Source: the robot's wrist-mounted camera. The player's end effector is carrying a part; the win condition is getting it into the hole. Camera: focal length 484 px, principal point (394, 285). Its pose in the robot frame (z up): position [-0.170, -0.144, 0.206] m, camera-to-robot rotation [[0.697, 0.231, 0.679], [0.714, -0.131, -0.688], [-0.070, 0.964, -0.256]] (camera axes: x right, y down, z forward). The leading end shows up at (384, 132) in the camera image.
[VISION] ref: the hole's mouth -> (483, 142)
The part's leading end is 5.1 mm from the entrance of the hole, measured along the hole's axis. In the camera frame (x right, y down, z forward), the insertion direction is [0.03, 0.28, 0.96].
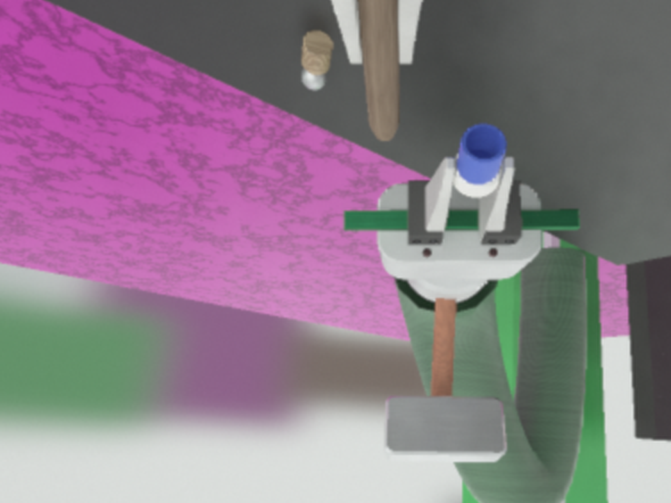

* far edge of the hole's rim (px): (484, 126)
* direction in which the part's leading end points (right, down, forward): [0.01, 0.33, 0.94]
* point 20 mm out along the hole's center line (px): (493, 106)
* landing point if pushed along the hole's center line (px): (385, 141)
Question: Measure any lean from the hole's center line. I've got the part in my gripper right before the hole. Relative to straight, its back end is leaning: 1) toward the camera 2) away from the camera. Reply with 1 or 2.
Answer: 2
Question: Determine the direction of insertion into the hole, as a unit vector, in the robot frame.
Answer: [0.74, -0.67, 0.02]
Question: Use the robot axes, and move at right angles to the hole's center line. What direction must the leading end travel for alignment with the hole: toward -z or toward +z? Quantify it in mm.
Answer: -z, 1.2 mm
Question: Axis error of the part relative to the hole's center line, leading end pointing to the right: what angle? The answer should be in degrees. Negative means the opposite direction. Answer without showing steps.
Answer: -1
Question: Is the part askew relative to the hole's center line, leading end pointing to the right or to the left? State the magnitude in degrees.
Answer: left, 1°
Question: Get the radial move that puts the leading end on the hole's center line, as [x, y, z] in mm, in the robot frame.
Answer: [23.3, 25.5, -1.2]
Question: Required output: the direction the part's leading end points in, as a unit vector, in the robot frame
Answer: [0.73, -0.68, 0.08]
